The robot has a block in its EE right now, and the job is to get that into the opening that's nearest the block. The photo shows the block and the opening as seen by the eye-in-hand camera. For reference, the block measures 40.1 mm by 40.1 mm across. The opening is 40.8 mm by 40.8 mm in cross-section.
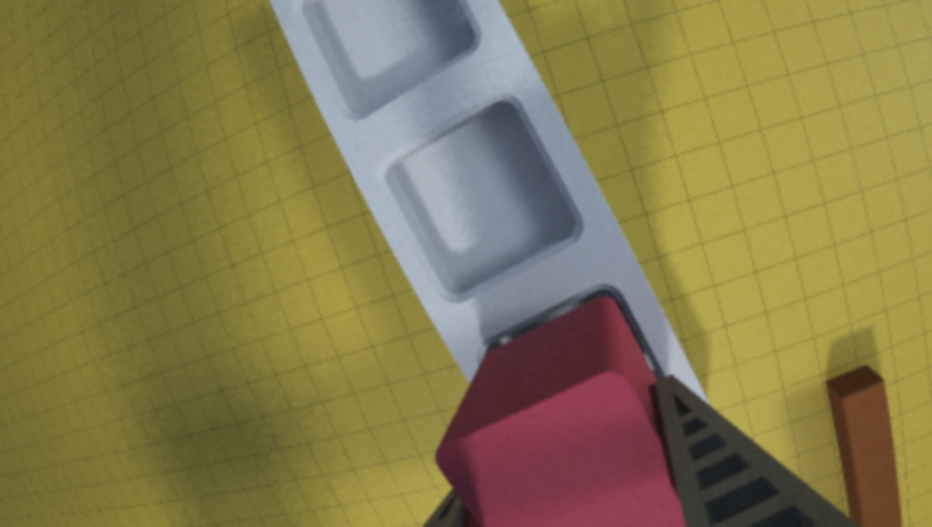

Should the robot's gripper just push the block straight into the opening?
Yes. It's lined up and straight, so slide it straight in.
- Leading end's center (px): (577, 386)
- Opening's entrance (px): (577, 382)
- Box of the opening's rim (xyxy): [477, 285, 674, 466]
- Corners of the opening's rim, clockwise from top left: (477, 351), (609, 285), (674, 409), (548, 466)
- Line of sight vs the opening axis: 22.5°
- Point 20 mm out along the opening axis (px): (575, 412)
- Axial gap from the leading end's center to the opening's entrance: 3.3 mm
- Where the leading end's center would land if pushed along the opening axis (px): (577, 382)
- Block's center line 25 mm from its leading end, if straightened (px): (575, 428)
